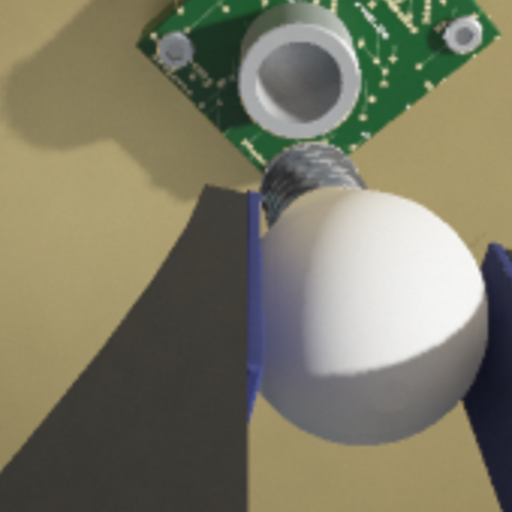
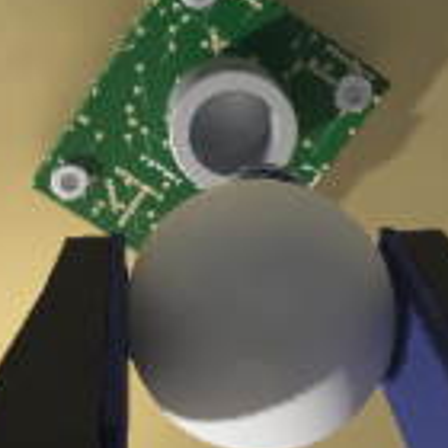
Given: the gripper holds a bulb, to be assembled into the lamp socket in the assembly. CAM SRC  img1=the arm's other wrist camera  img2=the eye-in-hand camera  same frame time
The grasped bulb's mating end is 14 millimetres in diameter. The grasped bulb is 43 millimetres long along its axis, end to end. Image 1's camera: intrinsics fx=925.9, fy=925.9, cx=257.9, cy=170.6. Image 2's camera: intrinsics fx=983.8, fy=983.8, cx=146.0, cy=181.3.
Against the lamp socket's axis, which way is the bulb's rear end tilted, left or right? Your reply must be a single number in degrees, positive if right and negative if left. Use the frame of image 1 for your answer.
8
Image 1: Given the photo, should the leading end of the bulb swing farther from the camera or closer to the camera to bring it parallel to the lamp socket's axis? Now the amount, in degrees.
2 degrees farther
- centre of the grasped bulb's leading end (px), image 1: [308, 185]
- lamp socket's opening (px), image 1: [299, 83]
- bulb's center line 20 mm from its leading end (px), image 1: [339, 264]
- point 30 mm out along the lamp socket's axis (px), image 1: [304, 152]
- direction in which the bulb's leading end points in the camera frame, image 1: [-0.13, -0.44, 0.89]
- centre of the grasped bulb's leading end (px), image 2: [264, 213]
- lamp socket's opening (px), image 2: [233, 134]
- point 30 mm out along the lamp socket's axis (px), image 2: [254, 185]
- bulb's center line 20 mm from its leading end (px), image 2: [260, 273]
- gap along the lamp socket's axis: 41.8 mm
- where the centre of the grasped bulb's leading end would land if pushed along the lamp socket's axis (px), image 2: [233, 135]
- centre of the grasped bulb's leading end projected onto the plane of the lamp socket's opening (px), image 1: [299, 82]
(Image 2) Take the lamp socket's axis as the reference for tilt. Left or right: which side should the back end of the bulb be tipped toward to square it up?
Right
